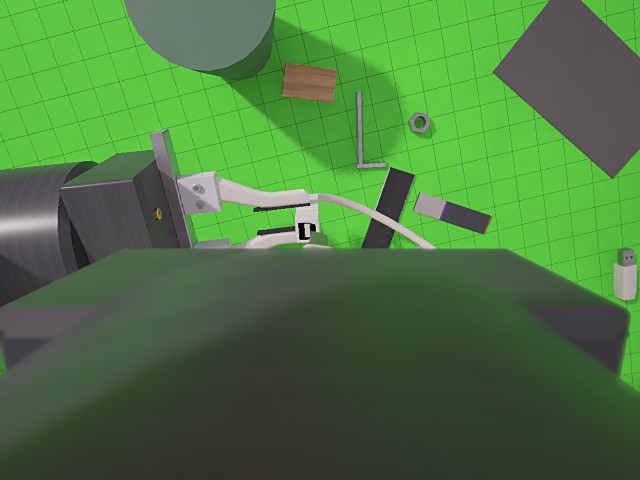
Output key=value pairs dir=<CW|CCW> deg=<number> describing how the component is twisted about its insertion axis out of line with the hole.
dir=CW deg=14
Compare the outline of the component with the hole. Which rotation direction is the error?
Clockwise
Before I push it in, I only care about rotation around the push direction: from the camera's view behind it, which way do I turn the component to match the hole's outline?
Counterclockwise
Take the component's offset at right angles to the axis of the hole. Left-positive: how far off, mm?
-4.7 mm
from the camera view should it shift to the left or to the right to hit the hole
to the left
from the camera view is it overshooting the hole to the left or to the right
to the right
